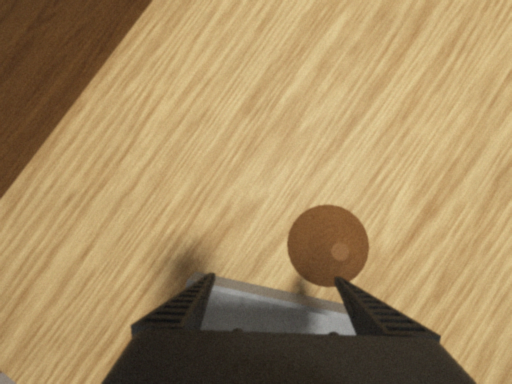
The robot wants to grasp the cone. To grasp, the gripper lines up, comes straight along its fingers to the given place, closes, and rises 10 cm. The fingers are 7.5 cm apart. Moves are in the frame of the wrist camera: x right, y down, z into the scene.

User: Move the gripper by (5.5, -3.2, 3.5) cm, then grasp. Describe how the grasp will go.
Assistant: The fingers miss it, and close on air.

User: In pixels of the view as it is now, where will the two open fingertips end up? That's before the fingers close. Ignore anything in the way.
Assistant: (292, 219) and (389, 221)
